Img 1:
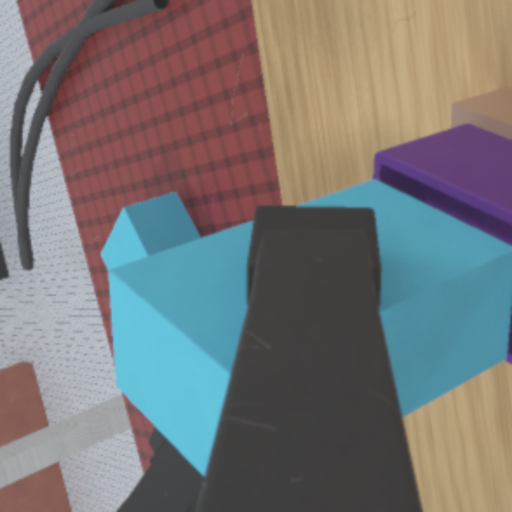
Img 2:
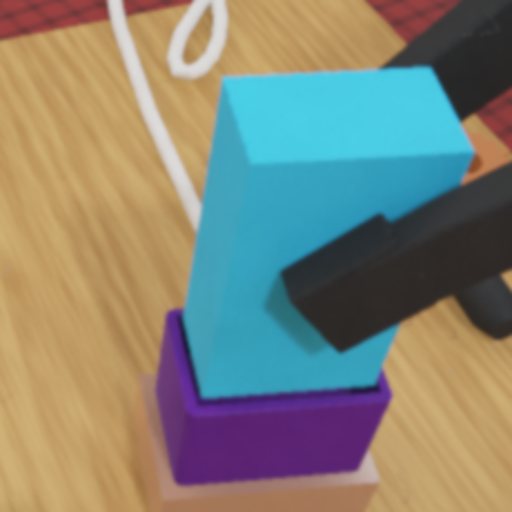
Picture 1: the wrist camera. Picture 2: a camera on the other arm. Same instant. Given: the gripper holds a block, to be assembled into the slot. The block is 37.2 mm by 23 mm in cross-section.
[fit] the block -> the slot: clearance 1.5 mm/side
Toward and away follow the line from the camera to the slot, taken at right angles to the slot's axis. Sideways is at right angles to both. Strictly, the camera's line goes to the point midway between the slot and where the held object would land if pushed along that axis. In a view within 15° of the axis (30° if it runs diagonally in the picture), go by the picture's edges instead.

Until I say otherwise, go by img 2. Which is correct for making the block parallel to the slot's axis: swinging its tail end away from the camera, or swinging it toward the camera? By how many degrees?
0 deg

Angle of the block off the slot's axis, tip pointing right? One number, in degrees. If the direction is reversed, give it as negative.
0

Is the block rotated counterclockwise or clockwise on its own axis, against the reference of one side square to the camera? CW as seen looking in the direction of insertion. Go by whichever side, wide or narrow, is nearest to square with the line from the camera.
Counterclockwise

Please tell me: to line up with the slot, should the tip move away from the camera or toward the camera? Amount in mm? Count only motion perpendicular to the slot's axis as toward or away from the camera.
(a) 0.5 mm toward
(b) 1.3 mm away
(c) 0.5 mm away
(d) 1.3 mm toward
b

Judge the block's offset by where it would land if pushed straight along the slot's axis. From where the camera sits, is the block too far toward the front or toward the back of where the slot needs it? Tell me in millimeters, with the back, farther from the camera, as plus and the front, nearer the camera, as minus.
-1.3 mm

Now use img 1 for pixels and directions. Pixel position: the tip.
(437, 263)

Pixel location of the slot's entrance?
(447, 256)

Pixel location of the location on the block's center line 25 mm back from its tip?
(340, 306)

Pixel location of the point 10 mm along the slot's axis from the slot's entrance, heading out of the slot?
(411, 272)

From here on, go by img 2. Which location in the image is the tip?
(276, 350)

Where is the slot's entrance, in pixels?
(276, 353)

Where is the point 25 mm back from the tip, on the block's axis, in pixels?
(300, 267)

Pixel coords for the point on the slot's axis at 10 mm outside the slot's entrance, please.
(285, 322)

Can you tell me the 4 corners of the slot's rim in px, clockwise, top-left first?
(176, 315), (349, 303), (381, 392), (197, 406)

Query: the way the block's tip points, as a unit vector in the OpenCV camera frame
[-0.03, 0.57, 0.82]

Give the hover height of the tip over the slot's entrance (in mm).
2.2

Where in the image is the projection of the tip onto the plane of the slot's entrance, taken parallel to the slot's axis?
(274, 357)

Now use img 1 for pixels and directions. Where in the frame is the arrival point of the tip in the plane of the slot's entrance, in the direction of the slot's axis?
(444, 260)
